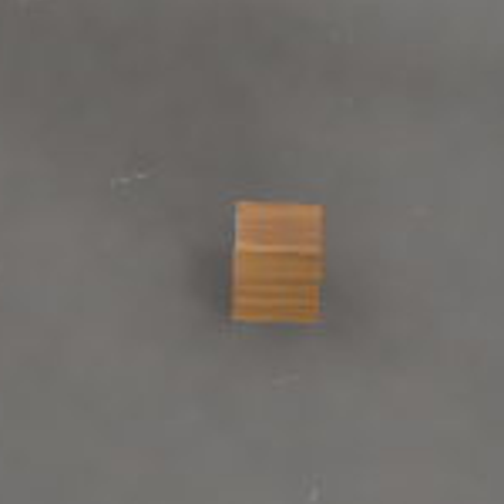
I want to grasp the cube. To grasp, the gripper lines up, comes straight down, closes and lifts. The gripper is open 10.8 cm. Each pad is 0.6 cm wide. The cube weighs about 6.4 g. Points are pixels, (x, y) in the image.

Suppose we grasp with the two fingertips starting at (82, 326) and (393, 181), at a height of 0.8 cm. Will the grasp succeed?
No.
